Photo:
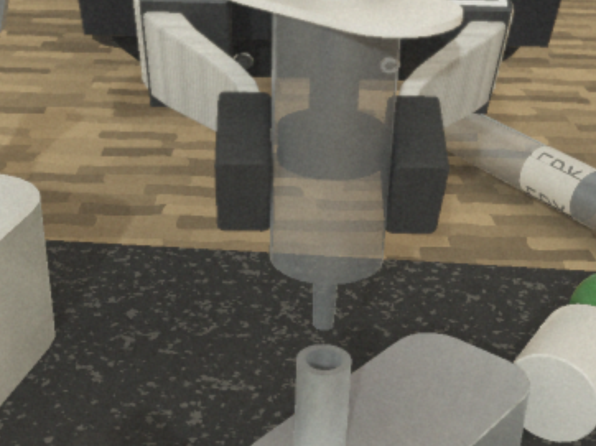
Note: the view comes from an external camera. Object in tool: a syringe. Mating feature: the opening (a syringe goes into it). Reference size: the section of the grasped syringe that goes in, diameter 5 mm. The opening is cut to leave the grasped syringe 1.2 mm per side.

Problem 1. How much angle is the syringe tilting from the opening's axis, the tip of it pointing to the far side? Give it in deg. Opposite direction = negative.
0

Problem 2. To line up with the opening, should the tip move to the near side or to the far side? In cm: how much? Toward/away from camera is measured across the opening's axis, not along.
0.02 cm to the far side

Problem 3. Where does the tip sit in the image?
[323, 324]

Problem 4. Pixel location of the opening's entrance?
[323, 359]

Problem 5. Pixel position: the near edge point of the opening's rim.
[323, 370]

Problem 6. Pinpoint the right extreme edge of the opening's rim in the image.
[342, 360]

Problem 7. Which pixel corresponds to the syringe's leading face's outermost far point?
[323, 319]

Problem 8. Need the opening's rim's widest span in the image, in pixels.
37

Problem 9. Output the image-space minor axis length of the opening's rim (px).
21

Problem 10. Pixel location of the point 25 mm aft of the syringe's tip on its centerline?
[328, 210]

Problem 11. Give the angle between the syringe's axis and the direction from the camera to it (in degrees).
58

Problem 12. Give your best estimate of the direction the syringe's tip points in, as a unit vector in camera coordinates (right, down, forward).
[-0.04, 0.87, 0.50]

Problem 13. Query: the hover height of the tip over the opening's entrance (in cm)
0.84

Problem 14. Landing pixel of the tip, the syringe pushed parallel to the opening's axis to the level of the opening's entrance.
[321, 359]

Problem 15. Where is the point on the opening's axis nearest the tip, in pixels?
[325, 324]
